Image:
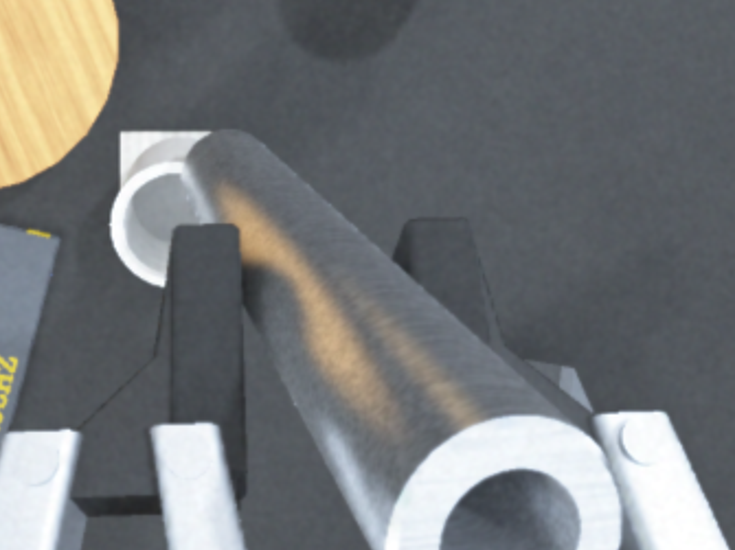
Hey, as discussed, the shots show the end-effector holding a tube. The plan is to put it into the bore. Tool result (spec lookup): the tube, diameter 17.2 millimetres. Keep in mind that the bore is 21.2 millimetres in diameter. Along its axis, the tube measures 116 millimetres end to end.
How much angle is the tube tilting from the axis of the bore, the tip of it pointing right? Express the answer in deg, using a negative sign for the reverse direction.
-9

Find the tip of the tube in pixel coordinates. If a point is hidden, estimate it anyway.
[227, 174]

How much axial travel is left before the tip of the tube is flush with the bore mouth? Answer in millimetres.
10.7 mm

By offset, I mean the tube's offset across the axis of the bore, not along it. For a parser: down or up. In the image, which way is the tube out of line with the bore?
up

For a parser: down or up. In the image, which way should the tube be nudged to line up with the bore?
down

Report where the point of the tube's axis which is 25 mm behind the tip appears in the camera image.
[253, 208]

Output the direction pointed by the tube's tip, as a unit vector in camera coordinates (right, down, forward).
[-0.19, -0.15, 0.97]

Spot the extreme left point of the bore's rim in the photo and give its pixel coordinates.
[122, 226]

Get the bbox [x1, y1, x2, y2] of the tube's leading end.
[181, 129, 272, 219]

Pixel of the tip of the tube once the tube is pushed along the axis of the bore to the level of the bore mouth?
[227, 162]

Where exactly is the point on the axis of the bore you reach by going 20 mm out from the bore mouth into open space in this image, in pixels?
[171, 257]

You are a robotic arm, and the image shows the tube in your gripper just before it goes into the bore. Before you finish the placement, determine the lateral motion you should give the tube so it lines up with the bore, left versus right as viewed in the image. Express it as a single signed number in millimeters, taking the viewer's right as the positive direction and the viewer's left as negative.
-10.1 mm

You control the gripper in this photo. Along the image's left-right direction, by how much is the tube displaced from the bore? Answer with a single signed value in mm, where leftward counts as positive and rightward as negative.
-10.1 mm

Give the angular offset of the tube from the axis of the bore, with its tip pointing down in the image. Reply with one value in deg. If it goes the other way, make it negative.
1
